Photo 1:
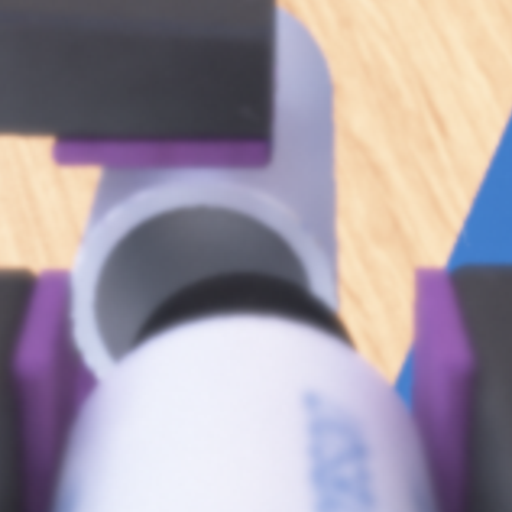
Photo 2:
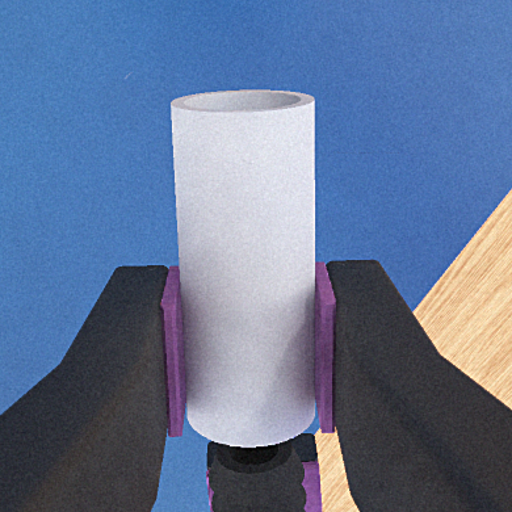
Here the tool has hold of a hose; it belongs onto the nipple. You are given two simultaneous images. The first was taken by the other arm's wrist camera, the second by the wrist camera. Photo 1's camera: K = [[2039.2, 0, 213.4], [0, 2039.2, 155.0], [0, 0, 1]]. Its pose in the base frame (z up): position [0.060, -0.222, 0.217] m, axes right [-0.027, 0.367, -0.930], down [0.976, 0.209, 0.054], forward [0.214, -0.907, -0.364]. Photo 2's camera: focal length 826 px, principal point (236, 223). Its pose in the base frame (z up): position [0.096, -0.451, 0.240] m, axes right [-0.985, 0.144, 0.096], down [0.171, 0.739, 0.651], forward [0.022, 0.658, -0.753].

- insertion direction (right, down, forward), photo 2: [0.09, 0.94, 0.33]
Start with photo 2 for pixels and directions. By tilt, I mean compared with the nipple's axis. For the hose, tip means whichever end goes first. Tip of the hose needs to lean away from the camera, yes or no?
Yes
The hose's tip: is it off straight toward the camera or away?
Toward, by 2°.
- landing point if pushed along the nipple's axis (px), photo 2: (255, 460)
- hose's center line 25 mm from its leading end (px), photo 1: (219, 179)
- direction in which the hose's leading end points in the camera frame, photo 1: [-0.05, 0.35, -0.94]
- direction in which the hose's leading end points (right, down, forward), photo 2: [0.03, 0.96, 0.30]
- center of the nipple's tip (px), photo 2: (254, 450)
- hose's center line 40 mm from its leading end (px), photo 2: (243, 148)
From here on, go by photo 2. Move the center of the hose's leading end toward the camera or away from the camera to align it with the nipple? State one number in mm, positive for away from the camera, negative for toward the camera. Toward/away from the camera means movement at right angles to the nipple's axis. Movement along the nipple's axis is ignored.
2.8
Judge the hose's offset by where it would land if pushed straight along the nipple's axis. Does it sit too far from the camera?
No.
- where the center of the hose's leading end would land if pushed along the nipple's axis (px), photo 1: (201, 354)
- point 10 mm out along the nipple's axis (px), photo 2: (248, 393)
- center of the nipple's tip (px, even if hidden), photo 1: (243, 356)
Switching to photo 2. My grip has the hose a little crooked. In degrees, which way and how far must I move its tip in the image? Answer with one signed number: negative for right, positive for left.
-4°
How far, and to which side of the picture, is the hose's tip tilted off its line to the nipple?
4° to the left
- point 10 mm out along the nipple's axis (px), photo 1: (243, 302)
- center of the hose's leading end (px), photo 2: (251, 412)
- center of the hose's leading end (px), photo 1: (203, 307)
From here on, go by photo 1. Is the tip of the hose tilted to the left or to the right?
The tip is tilted to the left.
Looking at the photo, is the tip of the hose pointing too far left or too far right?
It's pointing too far left.
